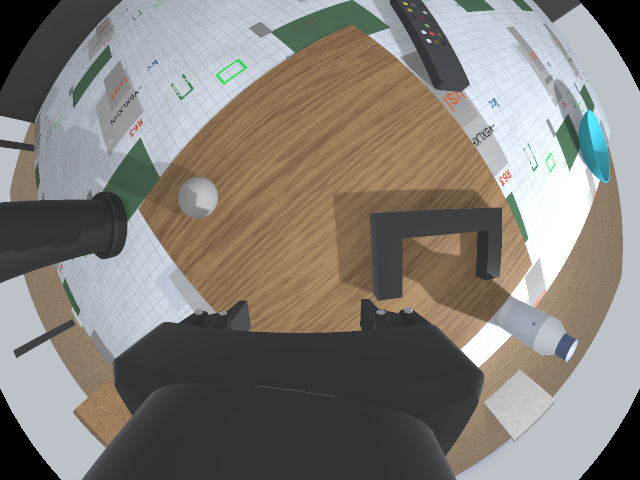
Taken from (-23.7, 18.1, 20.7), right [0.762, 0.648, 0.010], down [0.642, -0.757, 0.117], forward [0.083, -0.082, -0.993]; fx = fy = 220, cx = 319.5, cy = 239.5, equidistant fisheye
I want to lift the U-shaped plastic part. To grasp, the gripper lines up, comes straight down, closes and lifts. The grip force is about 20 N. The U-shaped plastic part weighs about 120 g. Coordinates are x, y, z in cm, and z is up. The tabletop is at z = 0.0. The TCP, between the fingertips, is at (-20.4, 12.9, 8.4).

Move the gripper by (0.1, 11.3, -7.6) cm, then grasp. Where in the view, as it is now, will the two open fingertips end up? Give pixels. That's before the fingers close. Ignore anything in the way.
(350, 188) and (420, 189)

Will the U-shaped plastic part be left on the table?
Yes

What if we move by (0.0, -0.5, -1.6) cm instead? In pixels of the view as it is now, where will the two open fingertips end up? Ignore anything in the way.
(251, 308) and (351, 308)

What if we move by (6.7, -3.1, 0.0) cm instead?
(301, 392) and (392, 385)

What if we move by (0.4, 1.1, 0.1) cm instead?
(262, 307) and (376, 304)

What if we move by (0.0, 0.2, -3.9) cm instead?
(264, 291) and (352, 290)
